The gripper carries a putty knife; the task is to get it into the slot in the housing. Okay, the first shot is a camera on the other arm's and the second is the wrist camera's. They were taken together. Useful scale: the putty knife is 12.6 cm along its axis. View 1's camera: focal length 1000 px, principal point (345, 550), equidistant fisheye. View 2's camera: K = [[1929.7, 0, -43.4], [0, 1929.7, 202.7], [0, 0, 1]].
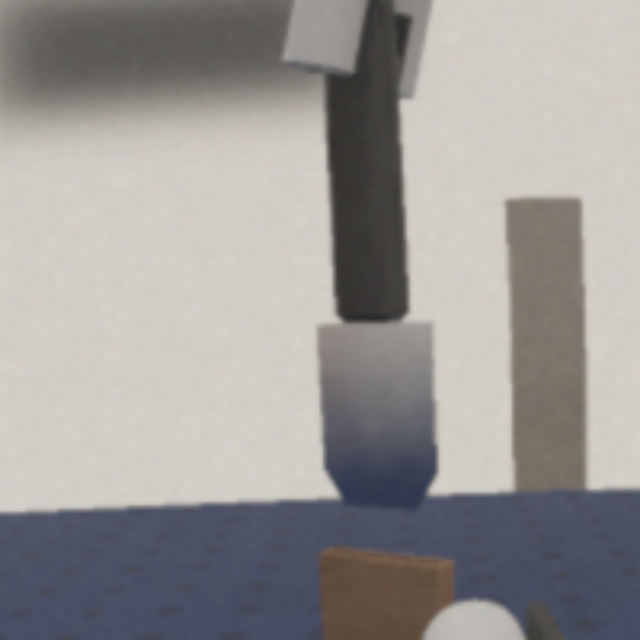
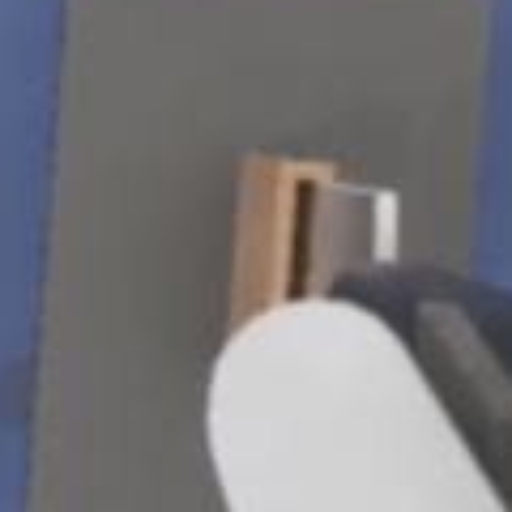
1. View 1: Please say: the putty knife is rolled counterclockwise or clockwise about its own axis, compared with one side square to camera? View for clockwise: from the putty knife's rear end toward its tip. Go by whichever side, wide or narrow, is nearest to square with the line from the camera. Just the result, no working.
clockwise

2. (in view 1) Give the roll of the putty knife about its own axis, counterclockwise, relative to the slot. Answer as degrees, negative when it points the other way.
4

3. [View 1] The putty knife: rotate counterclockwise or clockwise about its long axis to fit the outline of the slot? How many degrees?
4° clockwise

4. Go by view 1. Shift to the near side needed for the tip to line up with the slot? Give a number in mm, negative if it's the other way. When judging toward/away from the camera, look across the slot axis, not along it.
0.4
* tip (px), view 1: (381, 507)
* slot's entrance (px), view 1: (384, 556)
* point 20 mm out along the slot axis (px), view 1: (380, 467)
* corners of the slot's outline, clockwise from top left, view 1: (328, 551), (334, 548), (443, 561), (437, 564)
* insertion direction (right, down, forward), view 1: [0.05, 0.97, 0.25]
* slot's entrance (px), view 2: (296, 298)
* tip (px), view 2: (314, 303)
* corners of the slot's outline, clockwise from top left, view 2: (295, 177), (318, 178), (298, 418), (275, 416)
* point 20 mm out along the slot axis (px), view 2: (324, 314)
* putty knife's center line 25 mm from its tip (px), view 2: (354, 327)
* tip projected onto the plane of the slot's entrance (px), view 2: (299, 295)
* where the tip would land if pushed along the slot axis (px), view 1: (383, 555)
